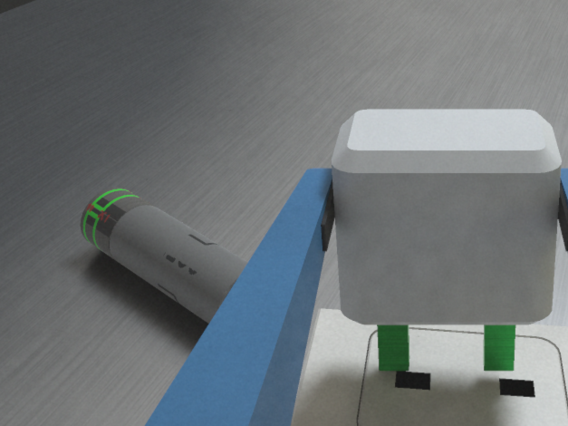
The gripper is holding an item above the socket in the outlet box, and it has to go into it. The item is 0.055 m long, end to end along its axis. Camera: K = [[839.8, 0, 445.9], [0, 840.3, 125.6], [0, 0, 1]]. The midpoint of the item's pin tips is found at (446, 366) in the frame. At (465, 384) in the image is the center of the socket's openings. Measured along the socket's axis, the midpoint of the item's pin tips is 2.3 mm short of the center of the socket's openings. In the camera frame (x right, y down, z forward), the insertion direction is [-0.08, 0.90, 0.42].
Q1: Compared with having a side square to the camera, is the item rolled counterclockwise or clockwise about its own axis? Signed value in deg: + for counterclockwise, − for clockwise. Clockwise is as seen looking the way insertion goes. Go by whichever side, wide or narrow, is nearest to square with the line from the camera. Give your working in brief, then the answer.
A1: Across its bottom, its midline runs from (379, 366) to (513, 366)
Square to the camera, that would run from (379, 366) to (513, 366)
So it's rolled about 0°
So: 0

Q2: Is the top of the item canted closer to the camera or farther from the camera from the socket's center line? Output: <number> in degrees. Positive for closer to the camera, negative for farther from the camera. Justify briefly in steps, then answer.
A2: Bottom at (446, 366)
50 mm back along its center line: (446, 154)
If it were straight, that would be at (467, 157)
The difference has a component of 1.0 px farther from the camera
At about 2.43 px/mm, that's 1.0 / 2.43 = 0.4 mm
Its top leans asin(0.4 / 50) = 0° that way
So: 0

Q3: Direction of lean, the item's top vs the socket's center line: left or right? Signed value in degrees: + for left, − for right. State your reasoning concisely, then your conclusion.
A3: Bottom at (446, 366)
50 mm back along its center line: (446, 154)
If it were straight, that would be at (467, 157)
The difference has a component of 21.0 px left
At about 5.34 px/mm, that's 21.0 / 5.34 = 3.9 mm
Its top leans asin(3.9 / 50) = 4° that way, so its bottom points right
So: 4

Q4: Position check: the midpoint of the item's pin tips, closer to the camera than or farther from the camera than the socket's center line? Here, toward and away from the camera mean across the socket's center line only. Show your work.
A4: Bottom at (446, 366), socket at (465, 384)
Gap along the axis ≈ 2.3 mm
Pushed straight in, it lands at (445, 374)
Its miss has a component of 6.9 px farther from the camera
Scale that way ≈ 3.27 px/mm
Offset = 6.9 / 3.27 = 2.1 mm
So: farther

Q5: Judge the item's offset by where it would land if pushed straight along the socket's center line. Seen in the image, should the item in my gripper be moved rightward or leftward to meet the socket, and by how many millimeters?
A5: Rightward, 4.3 mm

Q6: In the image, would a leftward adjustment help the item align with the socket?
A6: No

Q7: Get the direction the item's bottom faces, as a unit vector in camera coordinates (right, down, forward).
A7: [0.00, 0.91, 0.41]

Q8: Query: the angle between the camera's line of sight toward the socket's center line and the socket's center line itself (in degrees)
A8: 48

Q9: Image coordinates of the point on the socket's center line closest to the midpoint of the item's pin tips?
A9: (466, 375)
